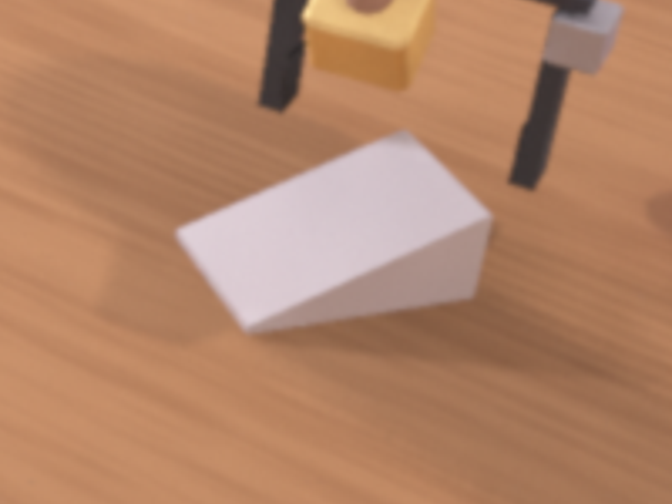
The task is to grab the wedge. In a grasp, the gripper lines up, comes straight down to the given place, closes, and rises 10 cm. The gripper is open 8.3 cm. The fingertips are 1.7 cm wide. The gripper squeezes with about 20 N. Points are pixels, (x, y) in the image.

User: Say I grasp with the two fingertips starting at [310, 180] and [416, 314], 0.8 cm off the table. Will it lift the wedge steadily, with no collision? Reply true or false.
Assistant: true
